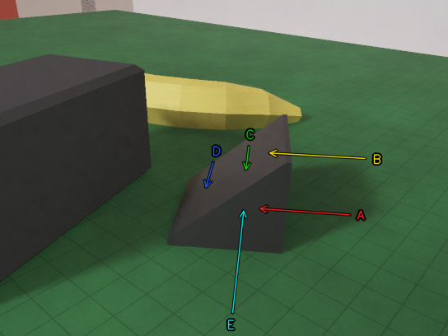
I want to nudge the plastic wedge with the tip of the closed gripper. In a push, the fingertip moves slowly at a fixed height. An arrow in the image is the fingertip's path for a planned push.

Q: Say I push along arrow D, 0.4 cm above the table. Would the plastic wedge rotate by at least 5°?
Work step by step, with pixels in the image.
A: The push goes from (213, 162) to (206, 187).
In the image, it goes mostly down.
The center of mass is at (245, 188). Projected to the push's height, it's at (244, 207).
The push's line passes left of the center of mass.
Pushing down, left of the center of mass, turns it counterclockwise.
Answer: Yes
